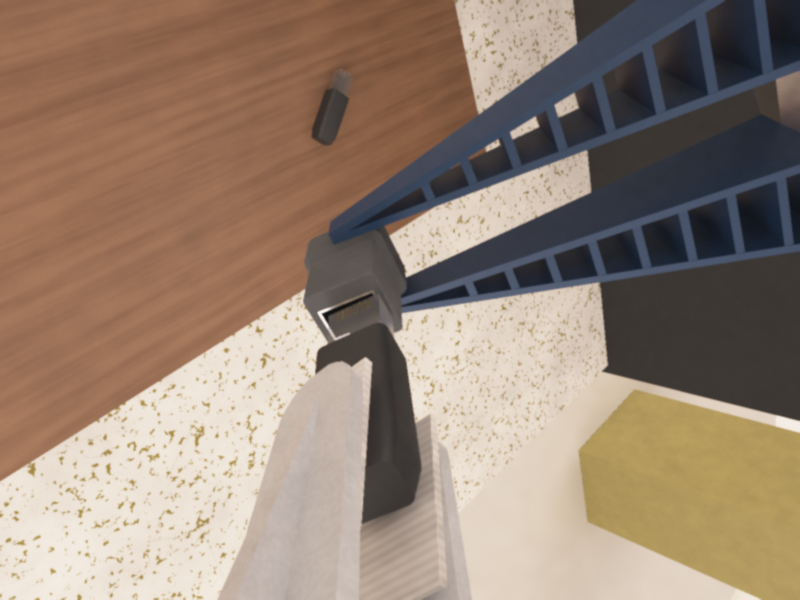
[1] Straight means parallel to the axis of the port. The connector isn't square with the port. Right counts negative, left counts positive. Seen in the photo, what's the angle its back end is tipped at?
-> -2°
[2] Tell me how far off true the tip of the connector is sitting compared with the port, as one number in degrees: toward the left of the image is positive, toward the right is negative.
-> 2°
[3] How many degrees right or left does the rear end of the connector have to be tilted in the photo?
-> 2° left.
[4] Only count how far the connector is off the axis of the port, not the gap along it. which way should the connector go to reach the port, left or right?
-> left
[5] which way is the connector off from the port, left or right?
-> right
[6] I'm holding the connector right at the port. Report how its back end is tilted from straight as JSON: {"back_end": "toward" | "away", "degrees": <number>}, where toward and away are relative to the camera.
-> {"back_end": "toward", "degrees": 2}
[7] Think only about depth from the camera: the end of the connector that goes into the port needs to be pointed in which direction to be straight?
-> Toward the camera
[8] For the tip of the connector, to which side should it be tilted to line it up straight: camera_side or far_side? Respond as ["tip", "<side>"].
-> ["tip", "camera_side"]
